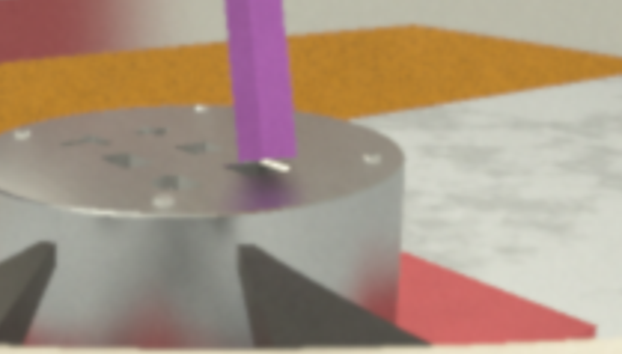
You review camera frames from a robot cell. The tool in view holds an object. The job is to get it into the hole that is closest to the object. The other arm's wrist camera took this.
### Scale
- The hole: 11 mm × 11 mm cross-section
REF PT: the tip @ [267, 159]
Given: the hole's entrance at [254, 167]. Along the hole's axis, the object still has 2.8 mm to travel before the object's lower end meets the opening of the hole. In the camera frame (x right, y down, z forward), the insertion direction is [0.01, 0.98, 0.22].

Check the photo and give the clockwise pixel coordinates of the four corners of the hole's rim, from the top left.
[221, 166], [259, 159], [287, 168], [249, 176]
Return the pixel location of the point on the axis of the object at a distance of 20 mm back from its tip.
[259, 72]
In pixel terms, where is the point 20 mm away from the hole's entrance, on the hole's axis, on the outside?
[254, 83]
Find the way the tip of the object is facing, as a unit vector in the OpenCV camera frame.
[0.09, 1.00, -0.03]
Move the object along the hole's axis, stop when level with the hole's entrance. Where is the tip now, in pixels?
[267, 171]
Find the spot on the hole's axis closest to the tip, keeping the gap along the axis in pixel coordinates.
[254, 155]
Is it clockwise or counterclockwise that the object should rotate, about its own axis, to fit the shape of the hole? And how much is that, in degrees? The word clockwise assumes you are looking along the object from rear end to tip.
Hard to tell from this view: probably between 19° clockwise and 15° counterclockwise. I'd look again from closer, or from another side.
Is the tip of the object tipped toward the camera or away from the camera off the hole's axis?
Toward
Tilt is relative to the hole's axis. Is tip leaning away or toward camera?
toward
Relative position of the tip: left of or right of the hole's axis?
Right
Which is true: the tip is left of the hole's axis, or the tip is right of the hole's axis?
Right
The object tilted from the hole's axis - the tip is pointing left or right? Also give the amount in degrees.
Right, 5°
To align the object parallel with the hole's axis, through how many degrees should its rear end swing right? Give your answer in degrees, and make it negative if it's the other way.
5
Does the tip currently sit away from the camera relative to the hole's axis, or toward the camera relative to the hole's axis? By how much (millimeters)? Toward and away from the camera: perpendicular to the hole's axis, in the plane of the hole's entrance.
Hard to tell from this view: somewhere between 6.0 mm toward and 6.0 mm away. I'd look again from closer, or from another side.
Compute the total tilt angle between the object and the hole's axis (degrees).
15°
